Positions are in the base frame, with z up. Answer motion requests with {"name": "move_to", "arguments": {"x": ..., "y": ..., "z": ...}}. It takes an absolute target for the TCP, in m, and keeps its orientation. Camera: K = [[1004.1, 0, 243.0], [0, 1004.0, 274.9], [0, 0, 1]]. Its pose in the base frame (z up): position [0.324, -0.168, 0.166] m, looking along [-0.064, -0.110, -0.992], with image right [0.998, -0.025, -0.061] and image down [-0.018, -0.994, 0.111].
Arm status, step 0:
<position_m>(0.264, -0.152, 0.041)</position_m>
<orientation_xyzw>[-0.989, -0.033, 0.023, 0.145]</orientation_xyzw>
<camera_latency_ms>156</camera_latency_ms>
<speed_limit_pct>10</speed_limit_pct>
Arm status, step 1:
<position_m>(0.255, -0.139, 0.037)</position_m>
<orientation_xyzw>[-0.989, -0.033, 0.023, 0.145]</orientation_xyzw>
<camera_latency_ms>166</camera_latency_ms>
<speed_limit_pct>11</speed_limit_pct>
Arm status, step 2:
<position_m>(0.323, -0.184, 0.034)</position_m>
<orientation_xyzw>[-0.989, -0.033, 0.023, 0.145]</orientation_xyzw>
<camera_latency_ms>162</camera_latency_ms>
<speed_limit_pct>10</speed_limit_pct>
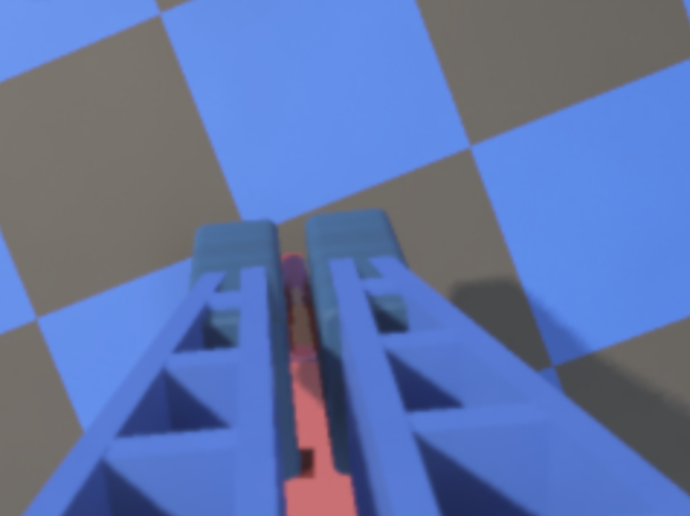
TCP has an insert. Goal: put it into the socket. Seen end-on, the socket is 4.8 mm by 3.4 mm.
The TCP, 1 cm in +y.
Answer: {"name": "move_to", "arguments": {"x": 0.323, "y": -0.174, "z": 0.034}}
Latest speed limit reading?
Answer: 10%
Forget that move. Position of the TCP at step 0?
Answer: (0.264, -0.152, 0.041)
